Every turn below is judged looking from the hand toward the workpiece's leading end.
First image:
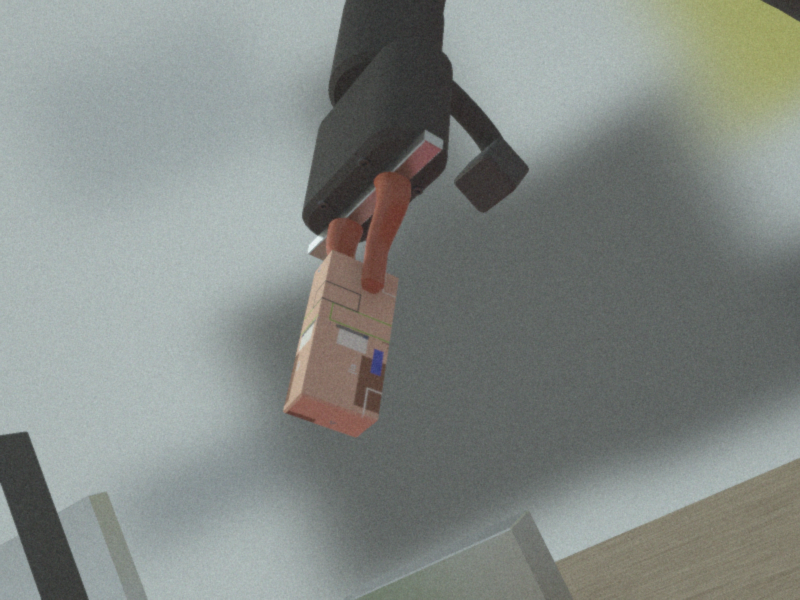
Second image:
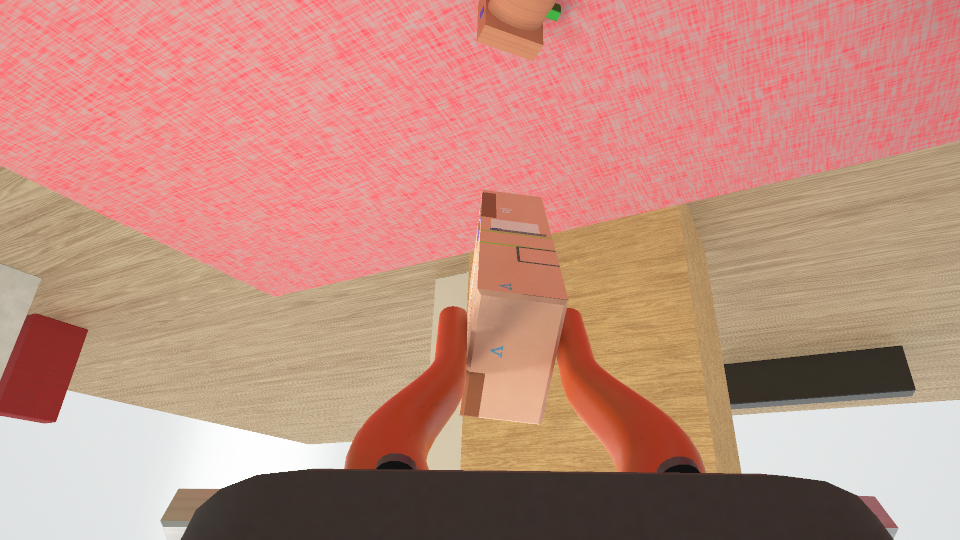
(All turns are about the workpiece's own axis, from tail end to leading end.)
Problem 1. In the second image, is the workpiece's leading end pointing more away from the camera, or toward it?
away

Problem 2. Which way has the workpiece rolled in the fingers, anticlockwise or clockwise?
clockwise

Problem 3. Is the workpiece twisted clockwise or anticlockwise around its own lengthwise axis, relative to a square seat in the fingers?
clockwise
